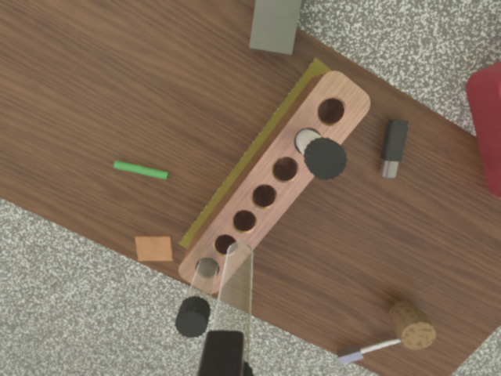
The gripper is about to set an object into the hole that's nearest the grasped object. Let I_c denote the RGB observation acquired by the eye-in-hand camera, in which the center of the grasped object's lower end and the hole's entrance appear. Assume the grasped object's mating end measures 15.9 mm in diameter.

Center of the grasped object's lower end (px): (241, 242)
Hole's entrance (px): (244, 221)
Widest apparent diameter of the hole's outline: 23 px
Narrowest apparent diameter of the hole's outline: 21 px
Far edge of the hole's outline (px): (243, 232)
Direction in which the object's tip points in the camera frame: [0.03, -0.31, 0.95]
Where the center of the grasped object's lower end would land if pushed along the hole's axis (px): (243, 221)
